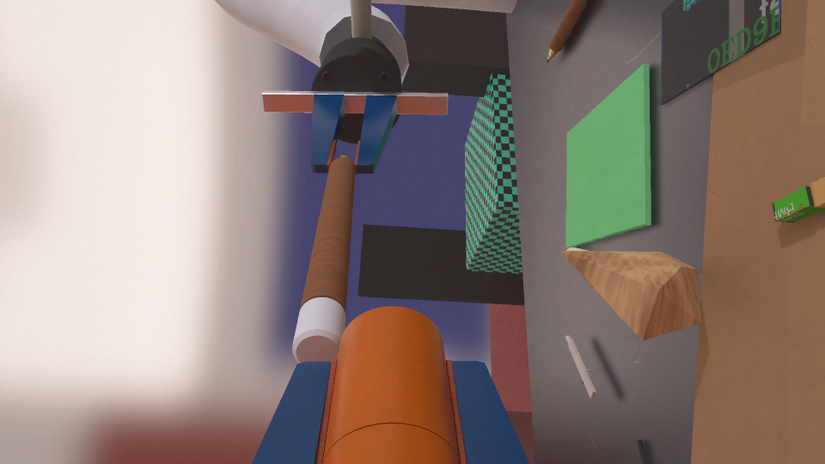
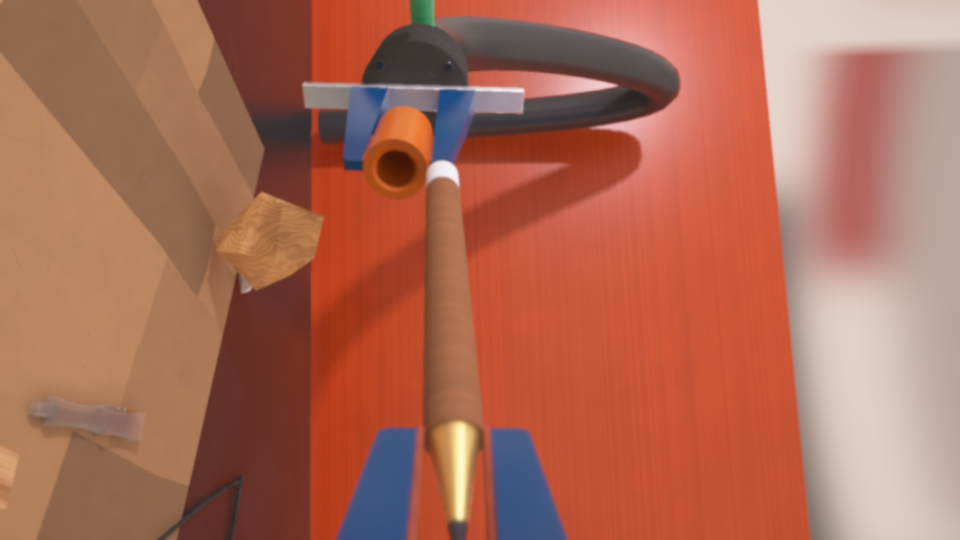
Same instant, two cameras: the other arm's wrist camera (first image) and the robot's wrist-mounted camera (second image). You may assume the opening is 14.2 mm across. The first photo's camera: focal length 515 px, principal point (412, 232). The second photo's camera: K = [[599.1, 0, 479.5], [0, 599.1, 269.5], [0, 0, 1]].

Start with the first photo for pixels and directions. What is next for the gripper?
Tilt the grasped marker's back end 2° right, pivoting on its leading end. Shift the grasped marker 16.5 mm right and 3.1 mm closer to the camera. Then push it straight in.
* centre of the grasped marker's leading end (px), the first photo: (317, 352)
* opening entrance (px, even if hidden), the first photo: (391, 348)
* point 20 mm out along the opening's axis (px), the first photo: (392, 298)
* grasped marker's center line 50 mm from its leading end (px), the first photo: (331, 249)
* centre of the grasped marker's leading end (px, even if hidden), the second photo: (441, 174)
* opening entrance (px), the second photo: (395, 170)
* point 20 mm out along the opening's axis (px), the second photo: (389, 192)
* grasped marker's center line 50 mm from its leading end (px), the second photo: (444, 241)
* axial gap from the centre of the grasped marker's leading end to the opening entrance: 0.4 mm
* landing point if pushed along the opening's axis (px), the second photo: (441, 174)
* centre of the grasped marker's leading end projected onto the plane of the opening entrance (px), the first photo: (317, 353)
